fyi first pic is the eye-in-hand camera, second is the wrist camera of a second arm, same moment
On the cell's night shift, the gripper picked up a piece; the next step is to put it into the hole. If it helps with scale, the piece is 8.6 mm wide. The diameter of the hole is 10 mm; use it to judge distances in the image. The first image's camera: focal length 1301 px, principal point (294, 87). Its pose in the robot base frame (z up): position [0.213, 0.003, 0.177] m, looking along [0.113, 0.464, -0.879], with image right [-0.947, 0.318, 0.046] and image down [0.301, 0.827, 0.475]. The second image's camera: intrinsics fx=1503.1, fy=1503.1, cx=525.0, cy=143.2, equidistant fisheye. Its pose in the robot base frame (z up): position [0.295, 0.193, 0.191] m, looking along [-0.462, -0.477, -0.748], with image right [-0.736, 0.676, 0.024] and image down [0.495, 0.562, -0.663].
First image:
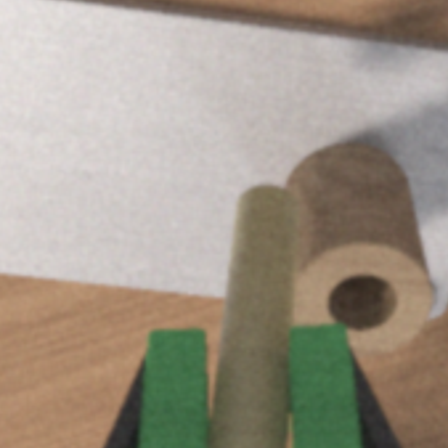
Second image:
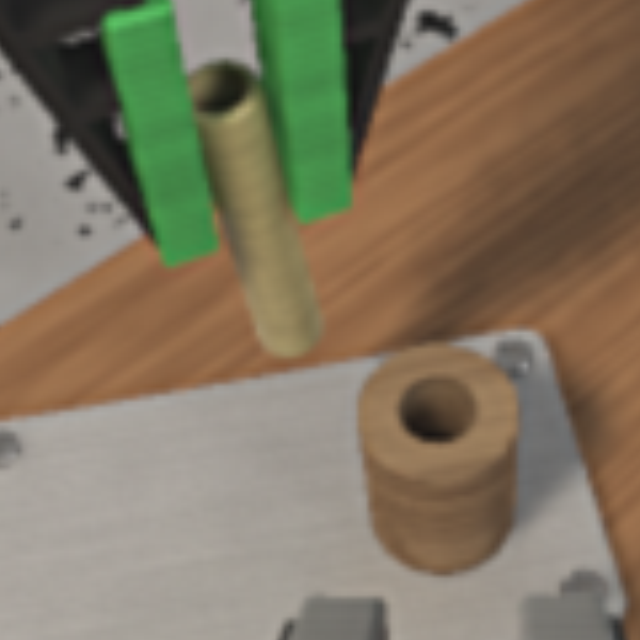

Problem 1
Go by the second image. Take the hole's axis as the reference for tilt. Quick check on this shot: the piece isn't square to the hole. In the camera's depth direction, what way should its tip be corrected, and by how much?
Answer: Toward the camera, 4°
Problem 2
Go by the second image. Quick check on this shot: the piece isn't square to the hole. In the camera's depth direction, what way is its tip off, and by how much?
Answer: Away from the camera, 4°
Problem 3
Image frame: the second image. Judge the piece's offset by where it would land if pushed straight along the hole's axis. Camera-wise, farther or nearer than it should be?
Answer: Farther
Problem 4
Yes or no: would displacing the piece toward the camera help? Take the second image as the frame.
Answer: Yes
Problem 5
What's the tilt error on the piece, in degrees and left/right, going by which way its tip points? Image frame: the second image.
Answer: 4° right
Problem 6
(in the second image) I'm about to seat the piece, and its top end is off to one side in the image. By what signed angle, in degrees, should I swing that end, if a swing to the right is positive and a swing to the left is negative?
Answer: 4°
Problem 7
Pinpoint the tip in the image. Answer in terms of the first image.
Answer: (267, 210)
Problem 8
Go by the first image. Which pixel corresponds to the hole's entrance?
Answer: (362, 302)
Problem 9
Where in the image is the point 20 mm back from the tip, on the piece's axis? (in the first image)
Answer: (258, 310)
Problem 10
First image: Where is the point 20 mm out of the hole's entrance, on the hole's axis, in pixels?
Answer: (376, 400)
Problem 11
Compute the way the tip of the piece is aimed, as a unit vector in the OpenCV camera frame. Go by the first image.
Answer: [0.03, -0.52, 0.85]
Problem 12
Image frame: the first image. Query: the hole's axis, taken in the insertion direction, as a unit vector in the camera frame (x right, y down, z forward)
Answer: [-0.05, -0.47, 0.88]
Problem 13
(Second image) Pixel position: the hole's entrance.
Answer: (437, 409)
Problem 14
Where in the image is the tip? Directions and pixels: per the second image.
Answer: (291, 327)
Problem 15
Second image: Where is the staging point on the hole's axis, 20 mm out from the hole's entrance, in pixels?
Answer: (433, 317)
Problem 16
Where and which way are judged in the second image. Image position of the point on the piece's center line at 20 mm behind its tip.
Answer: (264, 242)
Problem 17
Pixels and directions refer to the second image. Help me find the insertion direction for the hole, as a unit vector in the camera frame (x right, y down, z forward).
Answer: [-0.02, 0.66, 0.75]
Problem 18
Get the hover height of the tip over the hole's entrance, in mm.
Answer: 2.0
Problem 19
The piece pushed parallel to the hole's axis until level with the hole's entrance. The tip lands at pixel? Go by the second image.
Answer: (292, 336)
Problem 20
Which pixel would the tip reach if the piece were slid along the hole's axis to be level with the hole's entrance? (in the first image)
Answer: (266, 202)
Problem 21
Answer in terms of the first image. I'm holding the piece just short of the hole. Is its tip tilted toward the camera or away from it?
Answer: Toward the camera.
